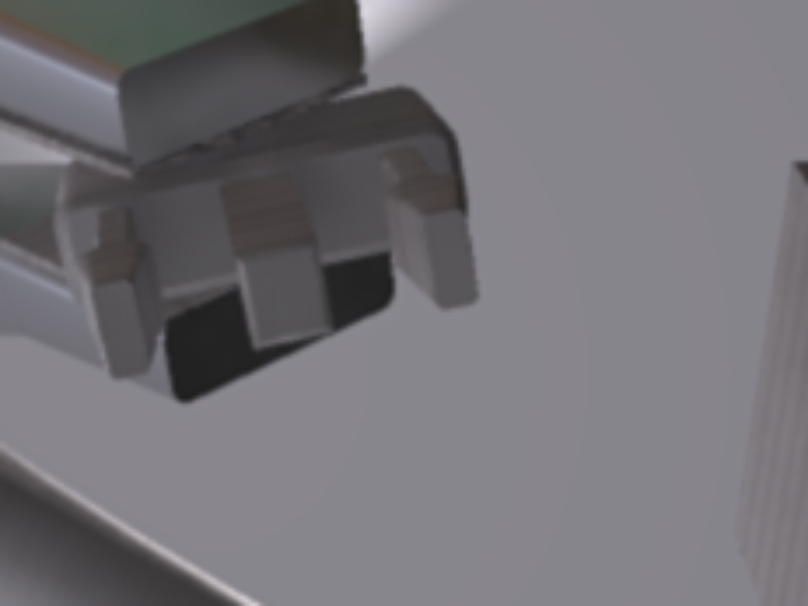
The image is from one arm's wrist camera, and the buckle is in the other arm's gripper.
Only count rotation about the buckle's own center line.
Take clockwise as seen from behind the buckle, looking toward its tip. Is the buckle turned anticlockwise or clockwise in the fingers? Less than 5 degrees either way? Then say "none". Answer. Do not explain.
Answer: none

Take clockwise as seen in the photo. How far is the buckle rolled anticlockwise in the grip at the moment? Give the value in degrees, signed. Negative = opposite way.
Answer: +2
